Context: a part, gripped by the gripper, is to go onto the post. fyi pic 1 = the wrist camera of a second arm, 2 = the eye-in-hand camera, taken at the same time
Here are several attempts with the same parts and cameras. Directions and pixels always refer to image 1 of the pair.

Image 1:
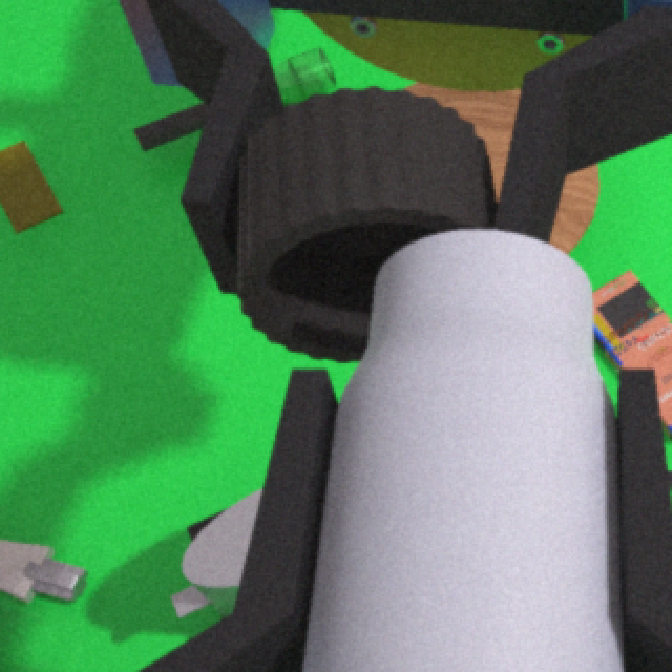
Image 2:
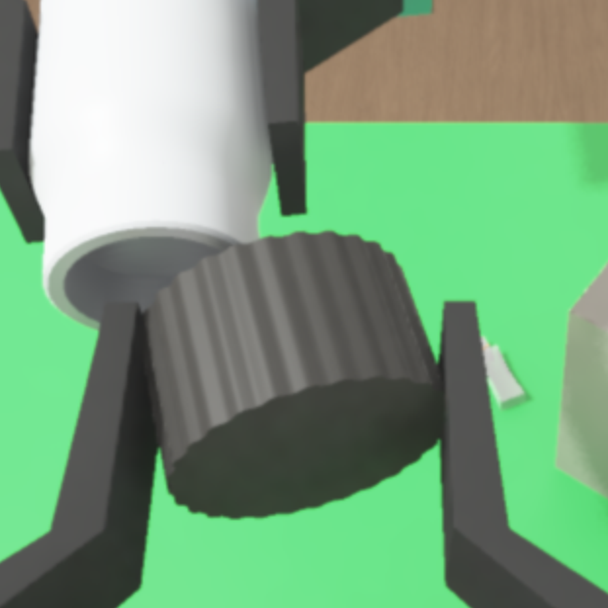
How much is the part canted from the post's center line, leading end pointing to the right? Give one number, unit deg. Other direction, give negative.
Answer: 9

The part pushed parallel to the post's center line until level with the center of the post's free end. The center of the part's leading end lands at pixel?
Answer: (374, 312)

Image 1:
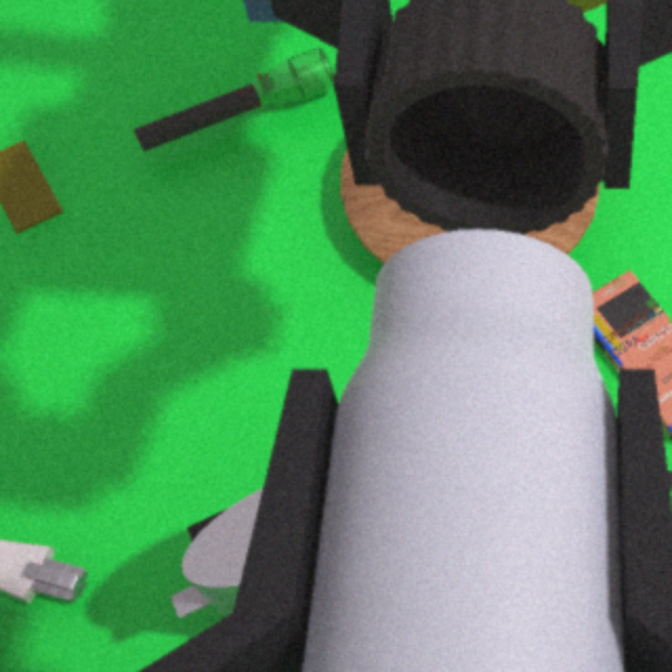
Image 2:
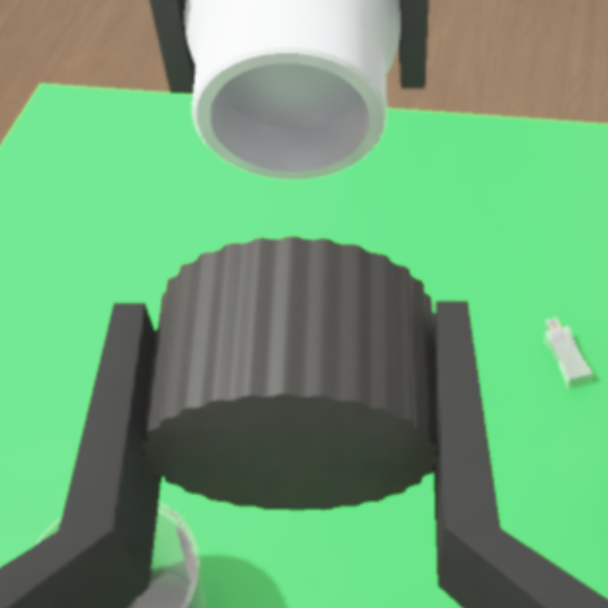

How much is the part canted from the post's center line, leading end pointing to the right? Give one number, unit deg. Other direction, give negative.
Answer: -1

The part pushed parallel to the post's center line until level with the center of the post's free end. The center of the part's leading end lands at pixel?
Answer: (477, 320)

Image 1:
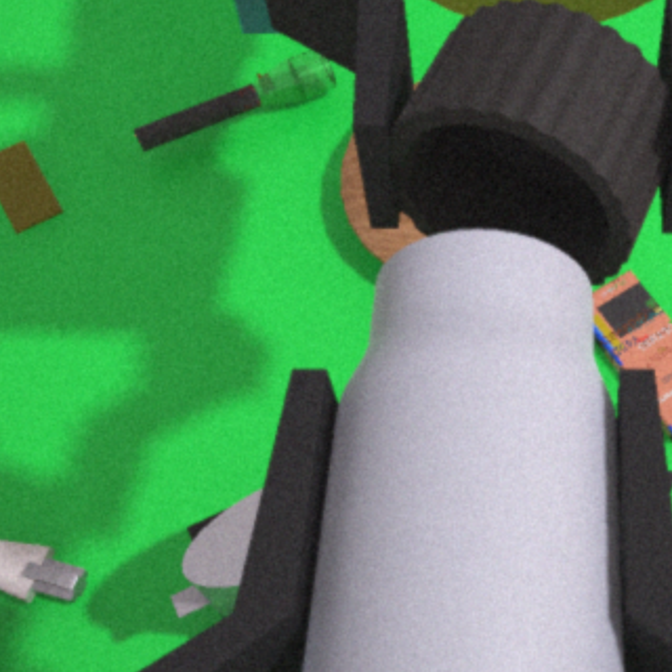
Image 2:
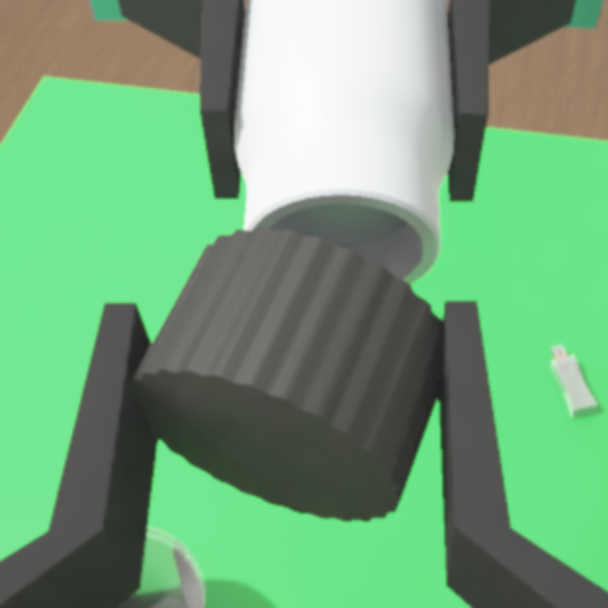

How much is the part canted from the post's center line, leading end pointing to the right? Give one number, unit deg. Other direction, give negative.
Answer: -20

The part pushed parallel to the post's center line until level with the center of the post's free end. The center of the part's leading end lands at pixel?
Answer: (501, 279)

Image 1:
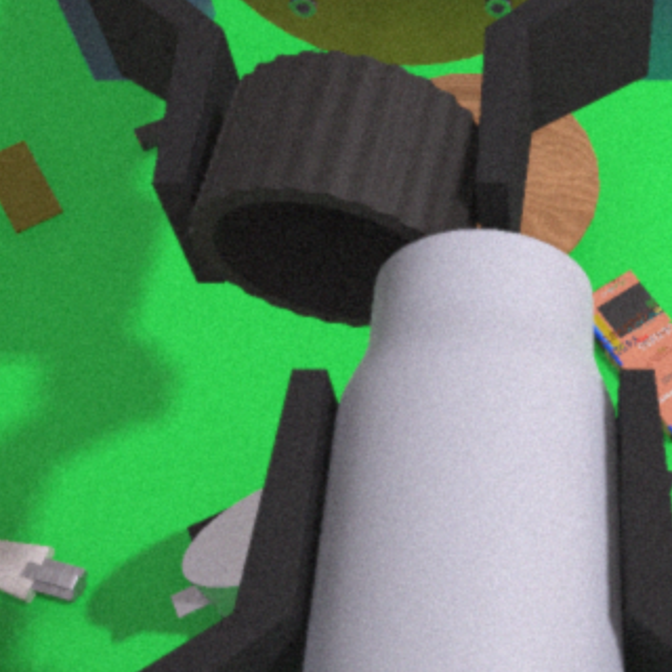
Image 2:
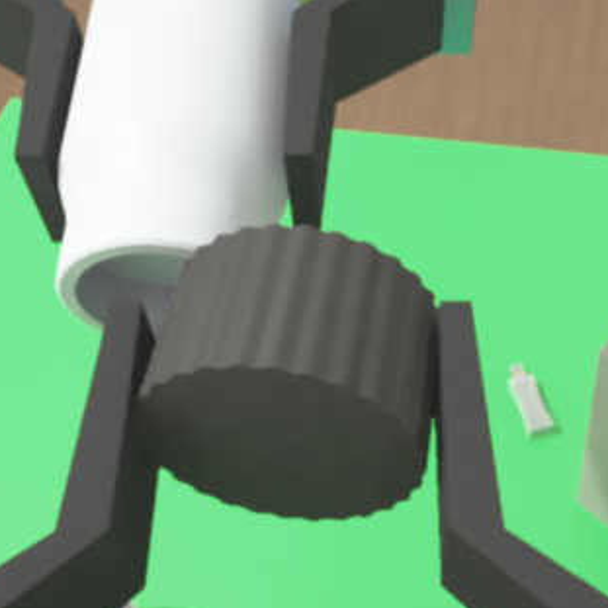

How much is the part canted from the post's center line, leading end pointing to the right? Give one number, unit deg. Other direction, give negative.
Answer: -7

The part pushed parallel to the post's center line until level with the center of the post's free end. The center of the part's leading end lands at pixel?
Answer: (324, 286)

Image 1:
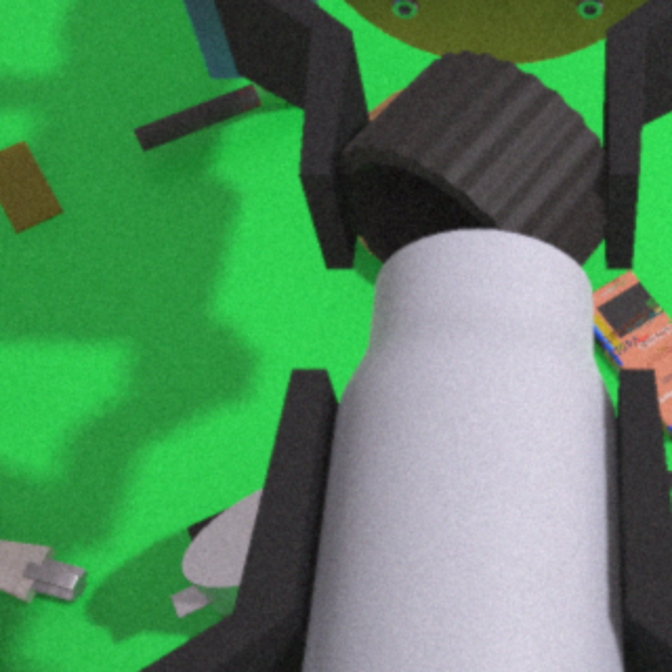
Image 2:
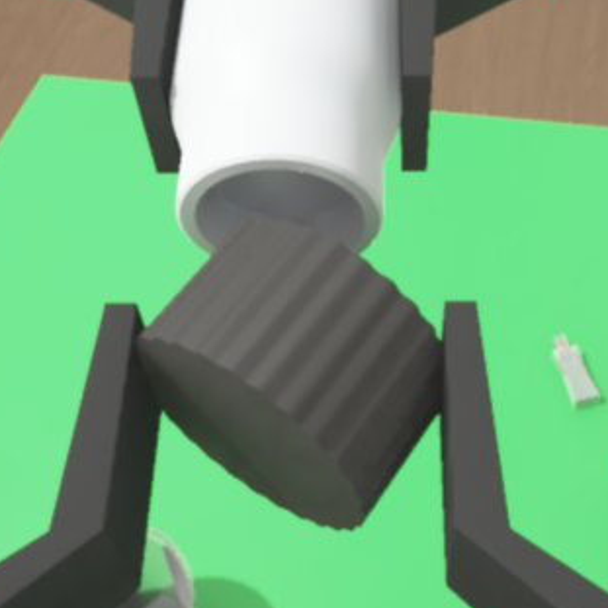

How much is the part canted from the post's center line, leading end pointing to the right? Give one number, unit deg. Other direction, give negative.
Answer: -33

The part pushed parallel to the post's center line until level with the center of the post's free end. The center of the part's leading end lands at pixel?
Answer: (427, 316)

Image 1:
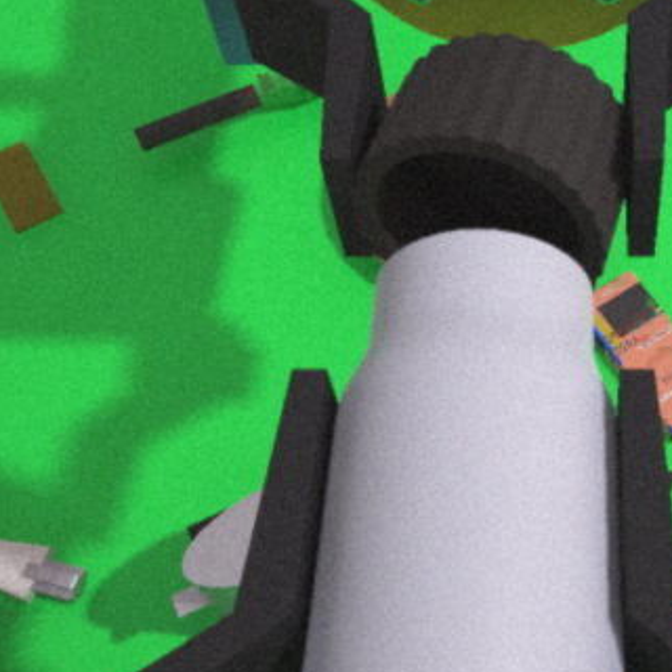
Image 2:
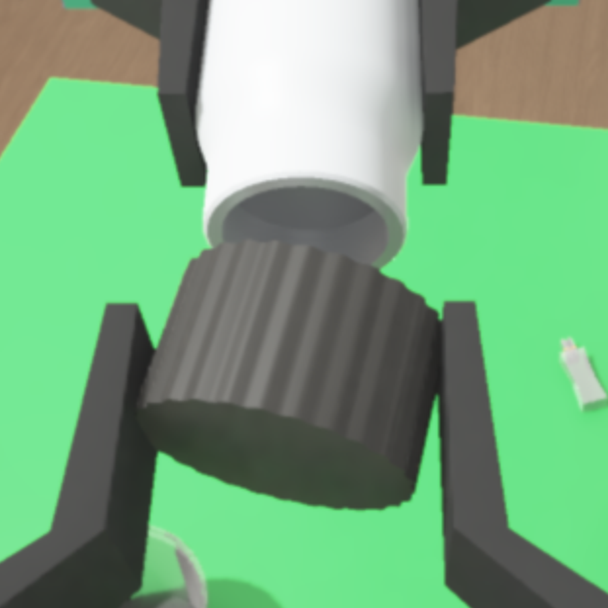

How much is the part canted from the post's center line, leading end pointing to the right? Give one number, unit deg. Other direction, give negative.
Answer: -14

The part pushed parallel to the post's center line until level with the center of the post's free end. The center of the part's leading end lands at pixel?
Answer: (473, 300)
